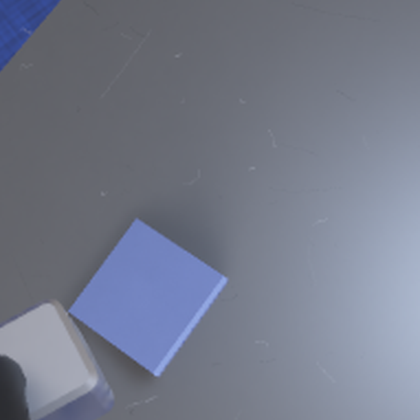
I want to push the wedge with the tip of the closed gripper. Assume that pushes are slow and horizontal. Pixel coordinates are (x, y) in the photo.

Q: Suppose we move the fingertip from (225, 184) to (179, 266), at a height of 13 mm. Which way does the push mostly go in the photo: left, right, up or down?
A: down

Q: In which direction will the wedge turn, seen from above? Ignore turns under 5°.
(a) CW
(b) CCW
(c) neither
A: c
